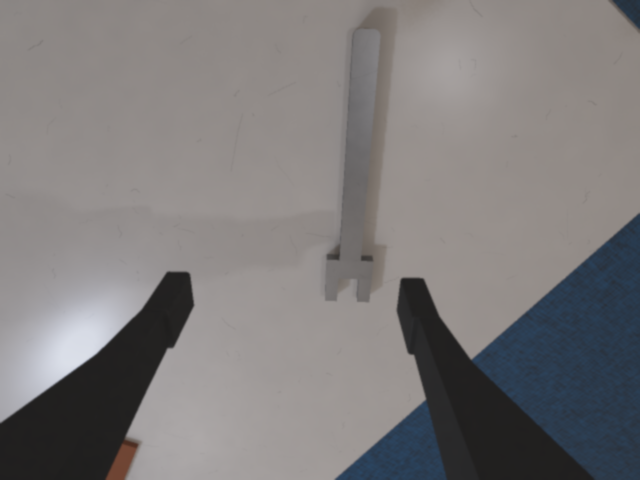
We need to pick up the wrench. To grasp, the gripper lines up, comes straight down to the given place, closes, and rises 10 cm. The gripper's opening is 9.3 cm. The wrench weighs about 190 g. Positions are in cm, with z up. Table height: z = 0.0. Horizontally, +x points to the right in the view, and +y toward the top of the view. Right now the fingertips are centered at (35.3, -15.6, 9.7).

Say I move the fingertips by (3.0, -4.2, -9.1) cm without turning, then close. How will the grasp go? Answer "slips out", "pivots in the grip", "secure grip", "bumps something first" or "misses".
secure grip

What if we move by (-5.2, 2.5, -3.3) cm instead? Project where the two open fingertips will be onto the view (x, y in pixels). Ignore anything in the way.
(100, 210) and (287, 214)

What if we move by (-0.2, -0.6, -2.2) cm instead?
(202, 276) and (386, 281)

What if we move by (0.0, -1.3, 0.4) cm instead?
(193, 319) and (397, 324)

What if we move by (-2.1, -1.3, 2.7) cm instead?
(127, 352) and (355, 358)

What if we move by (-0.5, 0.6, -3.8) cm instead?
(203, 241) and (378, 245)

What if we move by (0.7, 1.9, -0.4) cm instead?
(205, 248) and (415, 253)

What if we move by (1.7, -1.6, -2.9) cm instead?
(244, 285) and (418, 290)

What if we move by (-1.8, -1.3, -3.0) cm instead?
(178, 280) and (353, 284)
